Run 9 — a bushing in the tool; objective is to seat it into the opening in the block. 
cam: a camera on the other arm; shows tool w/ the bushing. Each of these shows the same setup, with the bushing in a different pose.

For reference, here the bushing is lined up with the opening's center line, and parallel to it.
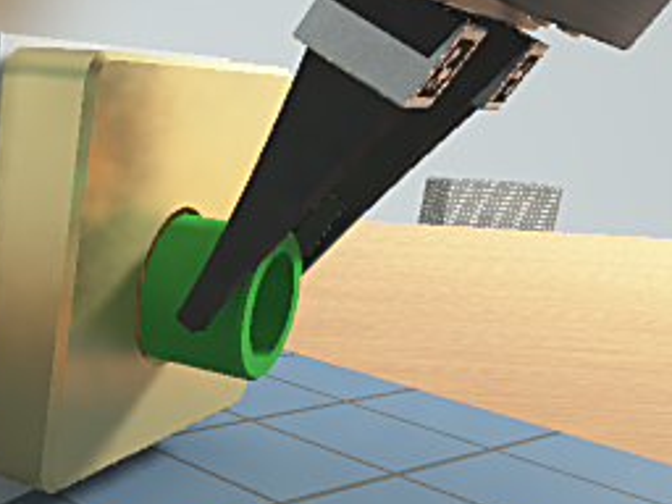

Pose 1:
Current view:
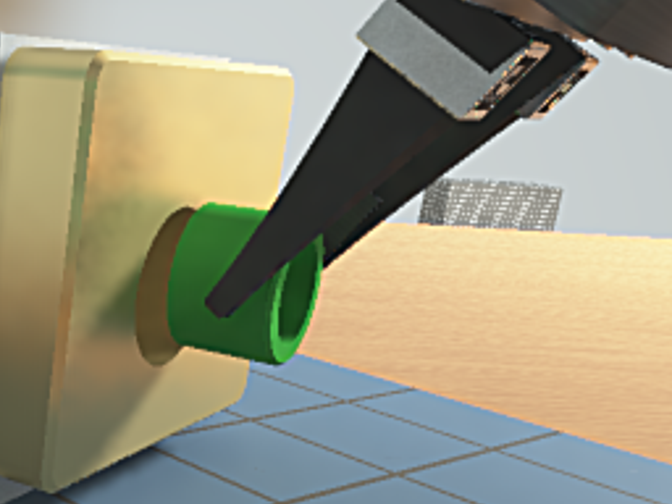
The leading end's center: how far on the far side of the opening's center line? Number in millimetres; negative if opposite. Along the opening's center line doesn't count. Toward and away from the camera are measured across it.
6
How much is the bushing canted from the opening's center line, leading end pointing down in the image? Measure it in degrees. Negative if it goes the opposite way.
0
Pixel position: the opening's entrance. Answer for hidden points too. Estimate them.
(174, 287)
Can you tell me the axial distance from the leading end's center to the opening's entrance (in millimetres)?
3
